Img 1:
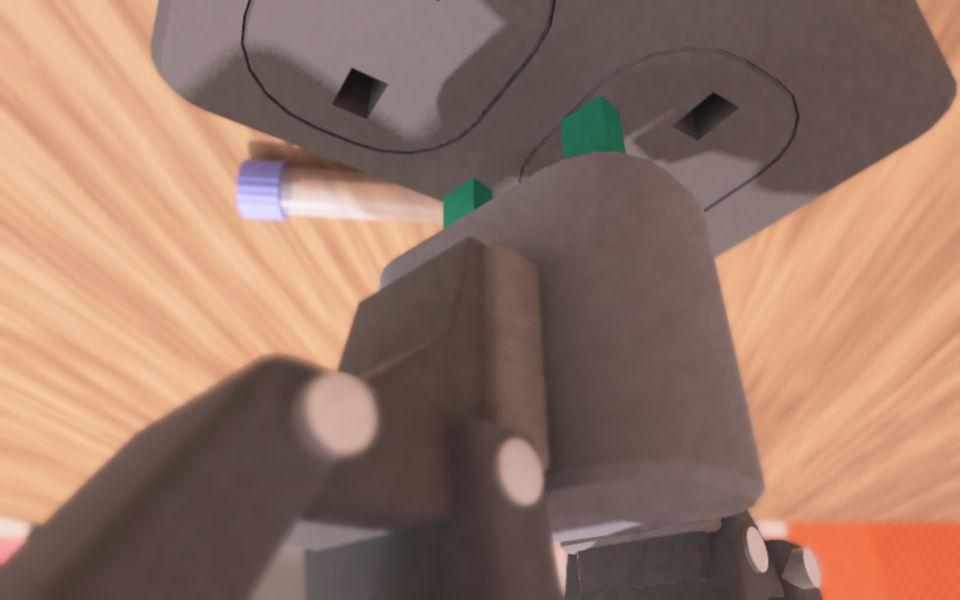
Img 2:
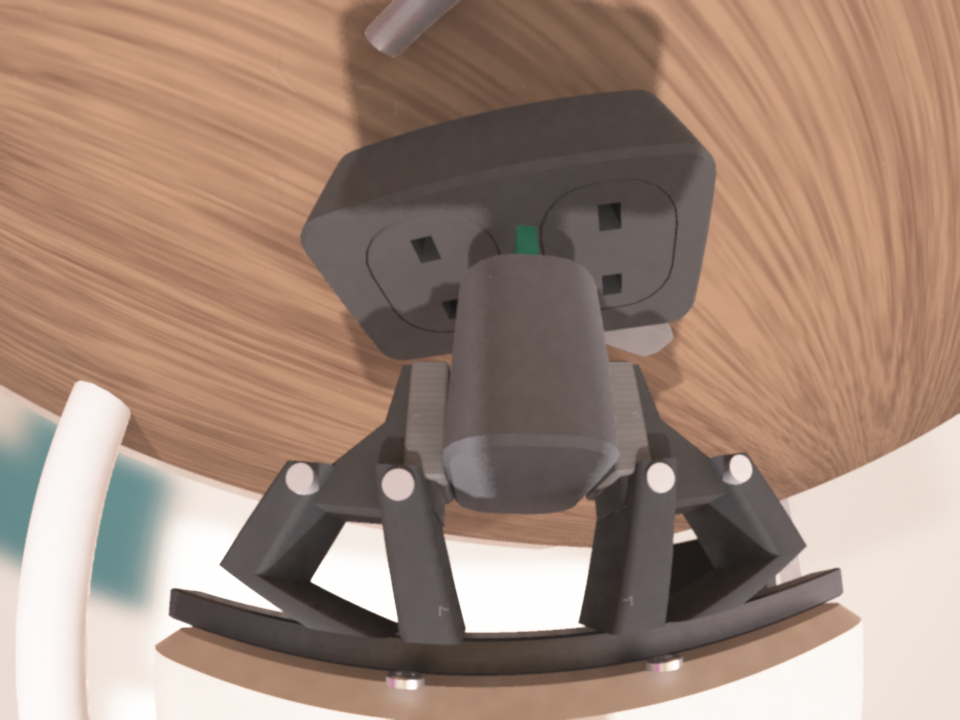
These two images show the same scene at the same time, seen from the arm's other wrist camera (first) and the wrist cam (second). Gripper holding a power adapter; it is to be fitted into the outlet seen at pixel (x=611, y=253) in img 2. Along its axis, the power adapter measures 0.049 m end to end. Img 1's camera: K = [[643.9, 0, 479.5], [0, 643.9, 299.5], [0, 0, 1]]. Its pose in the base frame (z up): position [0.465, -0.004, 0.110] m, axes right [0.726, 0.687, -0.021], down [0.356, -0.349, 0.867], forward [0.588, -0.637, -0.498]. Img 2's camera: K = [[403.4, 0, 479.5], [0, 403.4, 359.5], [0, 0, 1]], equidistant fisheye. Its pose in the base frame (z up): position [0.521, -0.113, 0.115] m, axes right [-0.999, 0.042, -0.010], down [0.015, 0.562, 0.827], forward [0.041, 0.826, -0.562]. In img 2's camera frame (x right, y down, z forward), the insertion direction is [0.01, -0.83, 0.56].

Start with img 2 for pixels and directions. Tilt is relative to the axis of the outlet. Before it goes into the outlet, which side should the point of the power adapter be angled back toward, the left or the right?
It should be angled back toward the left.
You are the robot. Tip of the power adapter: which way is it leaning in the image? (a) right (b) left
a
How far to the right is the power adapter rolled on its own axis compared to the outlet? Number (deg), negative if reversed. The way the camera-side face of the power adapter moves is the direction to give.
15
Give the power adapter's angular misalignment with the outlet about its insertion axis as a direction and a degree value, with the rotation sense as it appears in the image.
clockwise 15 deg
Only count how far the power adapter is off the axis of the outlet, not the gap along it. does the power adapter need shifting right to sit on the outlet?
yes
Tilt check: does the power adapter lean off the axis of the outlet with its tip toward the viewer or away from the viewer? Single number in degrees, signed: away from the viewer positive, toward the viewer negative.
0
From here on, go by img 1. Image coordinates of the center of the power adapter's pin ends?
[523, 155]
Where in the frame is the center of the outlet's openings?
[392, 36]
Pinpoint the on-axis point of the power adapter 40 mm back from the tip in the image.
[541, 438]
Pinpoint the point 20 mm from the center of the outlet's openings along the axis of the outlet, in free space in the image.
[376, 158]
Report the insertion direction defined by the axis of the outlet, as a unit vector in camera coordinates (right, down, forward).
[0.02, -0.87, 0.50]
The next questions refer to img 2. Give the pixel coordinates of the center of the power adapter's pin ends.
[521, 273]
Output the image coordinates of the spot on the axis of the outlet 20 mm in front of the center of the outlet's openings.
[630, 316]
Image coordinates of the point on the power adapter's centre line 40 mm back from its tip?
[523, 440]
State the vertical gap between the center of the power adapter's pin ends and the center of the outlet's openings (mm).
6.0 mm
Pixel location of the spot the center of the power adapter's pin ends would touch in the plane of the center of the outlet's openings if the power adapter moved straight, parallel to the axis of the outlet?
[519, 256]
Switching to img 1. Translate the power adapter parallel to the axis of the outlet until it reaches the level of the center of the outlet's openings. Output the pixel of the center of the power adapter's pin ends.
[523, 123]
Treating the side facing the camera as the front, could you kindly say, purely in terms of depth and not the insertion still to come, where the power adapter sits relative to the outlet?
Behind it
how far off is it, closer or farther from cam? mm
farther, 13.2 mm
